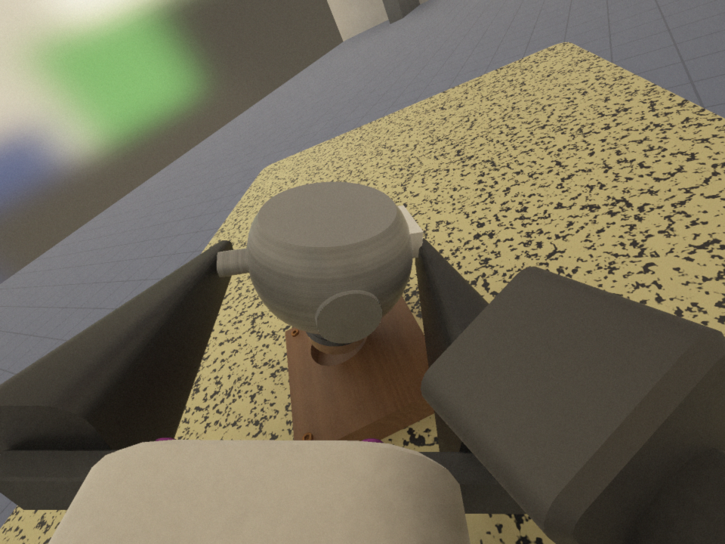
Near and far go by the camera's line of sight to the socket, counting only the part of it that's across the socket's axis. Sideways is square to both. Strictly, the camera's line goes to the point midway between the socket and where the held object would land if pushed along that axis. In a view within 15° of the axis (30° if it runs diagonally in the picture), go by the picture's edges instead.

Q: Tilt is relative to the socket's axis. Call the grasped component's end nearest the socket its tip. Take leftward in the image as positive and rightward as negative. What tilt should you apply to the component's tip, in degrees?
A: -20°

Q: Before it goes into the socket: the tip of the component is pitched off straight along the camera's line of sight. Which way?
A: Away from the lens

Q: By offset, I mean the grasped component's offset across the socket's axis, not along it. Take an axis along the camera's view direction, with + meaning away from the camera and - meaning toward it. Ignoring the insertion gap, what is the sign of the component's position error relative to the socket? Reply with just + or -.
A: -

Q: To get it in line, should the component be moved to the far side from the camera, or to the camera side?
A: To the far side from the camera, 1.9 mm.

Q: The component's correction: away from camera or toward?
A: Away from the camera.

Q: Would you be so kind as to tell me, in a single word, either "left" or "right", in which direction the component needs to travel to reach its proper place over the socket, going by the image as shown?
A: left

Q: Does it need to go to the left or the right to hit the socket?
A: left

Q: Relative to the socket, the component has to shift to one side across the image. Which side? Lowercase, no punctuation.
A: left
